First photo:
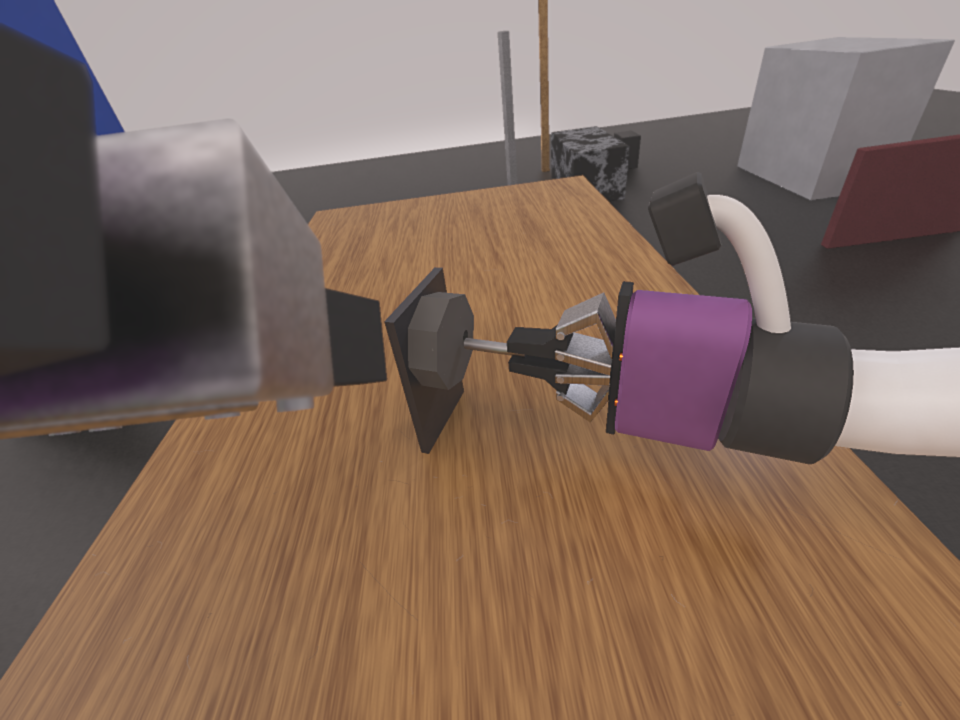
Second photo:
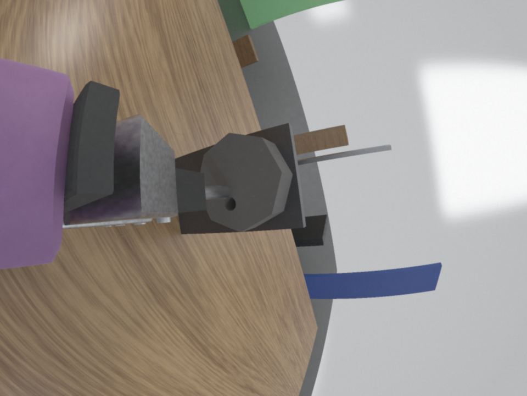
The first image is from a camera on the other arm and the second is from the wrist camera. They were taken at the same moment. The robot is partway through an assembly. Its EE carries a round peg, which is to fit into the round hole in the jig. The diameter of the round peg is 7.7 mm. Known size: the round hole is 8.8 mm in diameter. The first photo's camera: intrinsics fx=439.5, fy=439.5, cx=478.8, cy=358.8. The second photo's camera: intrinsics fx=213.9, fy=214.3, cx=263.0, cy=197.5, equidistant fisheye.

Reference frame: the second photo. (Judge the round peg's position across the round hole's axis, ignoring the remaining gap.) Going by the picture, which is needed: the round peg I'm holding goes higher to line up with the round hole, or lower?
lower
